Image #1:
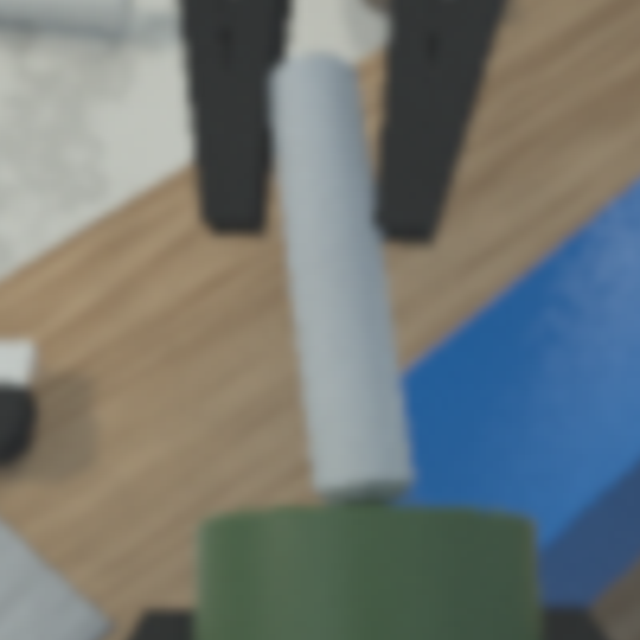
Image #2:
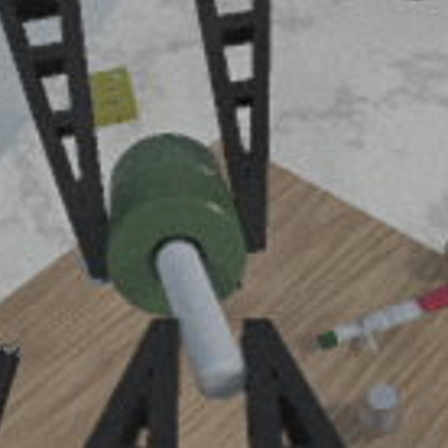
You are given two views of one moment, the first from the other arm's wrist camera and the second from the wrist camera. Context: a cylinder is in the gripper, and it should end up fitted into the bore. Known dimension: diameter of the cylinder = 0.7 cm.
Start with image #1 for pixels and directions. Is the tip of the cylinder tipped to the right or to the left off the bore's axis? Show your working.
Tip at (366, 502)
30 mm back along its center line: (318, 117)
If it were straight, that would be at (364, 109)
The difference has a component of 46.5 px to the left
At about 12.99 px/mm, that's 46.5 / 12.99 = 3.6 mm
Its tail end leans asin(3.6 / 30) = 7° that way, so its tip points to the right
Answer: Right
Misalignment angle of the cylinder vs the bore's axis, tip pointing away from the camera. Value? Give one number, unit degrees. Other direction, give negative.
-2
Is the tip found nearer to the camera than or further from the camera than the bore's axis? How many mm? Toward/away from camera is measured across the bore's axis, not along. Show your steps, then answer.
Image #1: tip at (366, 502), bore at (367, 522)
Image #2: tip at (176, 256), bore at (177, 261)
Let g be the gap along the axis, d the offset away from image #1's camera, and s the offset to the right in image #1
s ≈ 0.0 mm
In image #1 it looks 1.4 mm out along the axis: 0.99 g - 0.1 d = 1.4
In image #2 it looks -0.8 mm out along the axis: 0.51 g + 0.86 d + 0.02 s = -0.8
Solving: g = 1.2 mm, d = -1.7 mm
Answer: Nearer, 1.7 mm
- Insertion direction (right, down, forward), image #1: [0.00, 0.95, -0.31]
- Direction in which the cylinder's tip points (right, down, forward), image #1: [0.12, 0.93, -0.34]
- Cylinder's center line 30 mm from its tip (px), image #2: (217, 365)
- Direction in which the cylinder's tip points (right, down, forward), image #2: [-0.22, -0.35, 0.91]
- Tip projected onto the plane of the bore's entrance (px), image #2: (175, 253)
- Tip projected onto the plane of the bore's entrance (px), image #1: (366, 520)
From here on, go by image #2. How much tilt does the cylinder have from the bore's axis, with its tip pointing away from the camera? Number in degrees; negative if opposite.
-1
